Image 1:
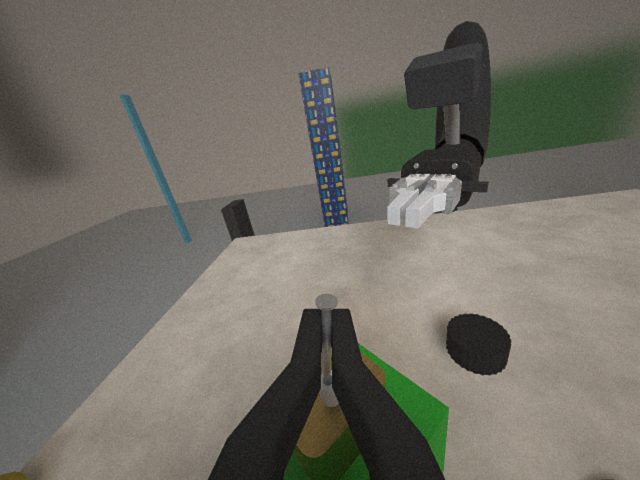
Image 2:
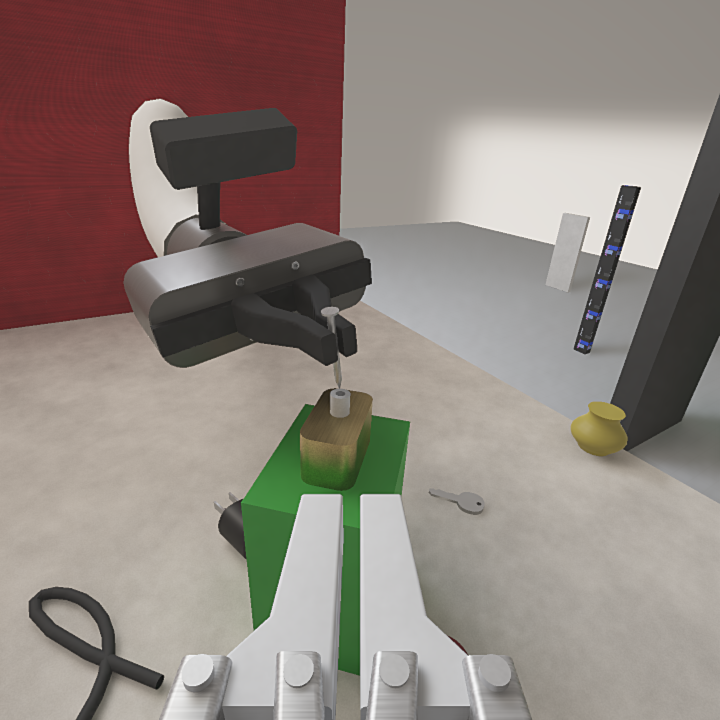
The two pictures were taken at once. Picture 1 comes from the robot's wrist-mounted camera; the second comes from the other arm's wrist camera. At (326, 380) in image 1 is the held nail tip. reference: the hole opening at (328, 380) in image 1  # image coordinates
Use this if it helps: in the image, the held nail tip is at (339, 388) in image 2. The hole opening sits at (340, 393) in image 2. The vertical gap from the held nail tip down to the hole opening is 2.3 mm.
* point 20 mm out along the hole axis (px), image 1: (320, 348)
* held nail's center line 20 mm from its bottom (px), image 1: (326, 347)
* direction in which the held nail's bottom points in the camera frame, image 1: [0.00, 0.91, 0.42]
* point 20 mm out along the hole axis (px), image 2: (341, 358)
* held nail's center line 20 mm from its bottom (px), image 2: (335, 354)
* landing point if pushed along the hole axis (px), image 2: (339, 392)
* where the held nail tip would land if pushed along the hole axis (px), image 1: (327, 383)
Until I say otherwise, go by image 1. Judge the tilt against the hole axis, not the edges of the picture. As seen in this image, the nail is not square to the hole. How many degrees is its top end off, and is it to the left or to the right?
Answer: 9 degrees, to the right
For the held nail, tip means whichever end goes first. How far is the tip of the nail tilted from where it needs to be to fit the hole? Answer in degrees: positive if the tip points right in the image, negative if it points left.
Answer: -9°
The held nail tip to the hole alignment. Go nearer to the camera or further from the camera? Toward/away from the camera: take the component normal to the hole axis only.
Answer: further
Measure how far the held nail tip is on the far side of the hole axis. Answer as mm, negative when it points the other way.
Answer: -1.4
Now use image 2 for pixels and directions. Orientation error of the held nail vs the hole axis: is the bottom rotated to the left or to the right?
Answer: right
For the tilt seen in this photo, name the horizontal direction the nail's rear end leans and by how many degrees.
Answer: Left, 7°
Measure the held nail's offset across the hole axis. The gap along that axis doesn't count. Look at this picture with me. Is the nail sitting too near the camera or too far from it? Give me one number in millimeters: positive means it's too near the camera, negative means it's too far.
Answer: -1.5 mm
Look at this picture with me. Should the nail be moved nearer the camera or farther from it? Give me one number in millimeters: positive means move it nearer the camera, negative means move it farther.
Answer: +1.5 mm
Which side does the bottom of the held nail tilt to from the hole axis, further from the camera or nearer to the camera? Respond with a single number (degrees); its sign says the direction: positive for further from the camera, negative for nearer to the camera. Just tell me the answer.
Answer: +5
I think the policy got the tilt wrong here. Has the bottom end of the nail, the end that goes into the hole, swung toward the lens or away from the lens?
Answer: away
